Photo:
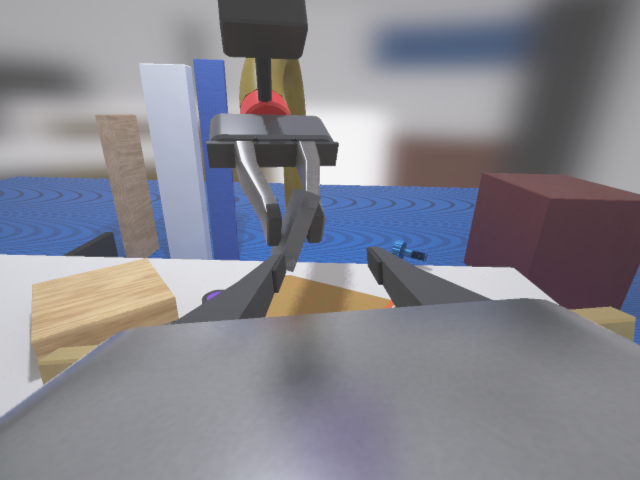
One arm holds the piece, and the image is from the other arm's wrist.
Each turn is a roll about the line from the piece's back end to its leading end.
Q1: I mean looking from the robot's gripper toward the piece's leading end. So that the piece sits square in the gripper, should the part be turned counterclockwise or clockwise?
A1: clockwise
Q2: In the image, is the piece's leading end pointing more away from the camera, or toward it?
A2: toward
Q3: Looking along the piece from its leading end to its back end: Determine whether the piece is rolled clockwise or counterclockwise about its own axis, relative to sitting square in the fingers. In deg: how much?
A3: clockwise, 22.4 deg
